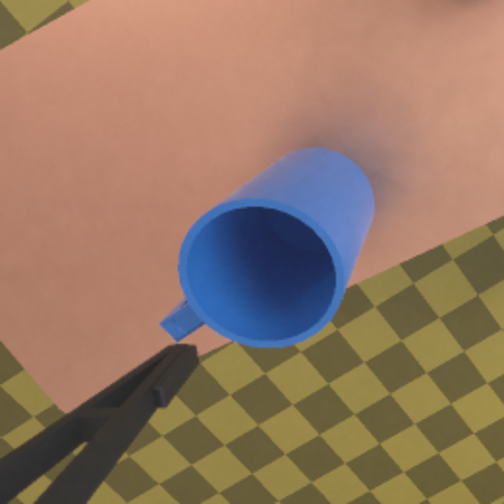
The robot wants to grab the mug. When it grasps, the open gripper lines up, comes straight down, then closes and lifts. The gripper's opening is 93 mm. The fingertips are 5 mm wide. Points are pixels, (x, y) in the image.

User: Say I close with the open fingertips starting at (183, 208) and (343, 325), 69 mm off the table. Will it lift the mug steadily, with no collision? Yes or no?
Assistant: Yes
